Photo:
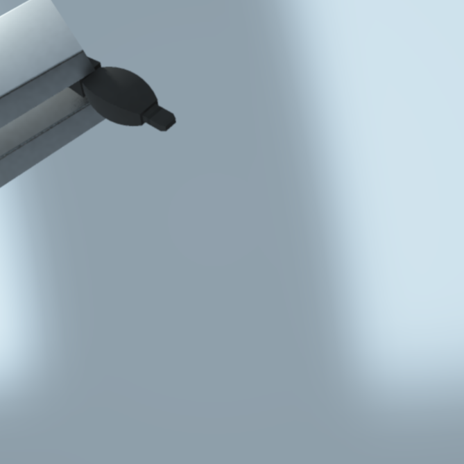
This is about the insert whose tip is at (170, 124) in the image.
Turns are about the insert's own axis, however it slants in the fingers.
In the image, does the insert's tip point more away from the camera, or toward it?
toward
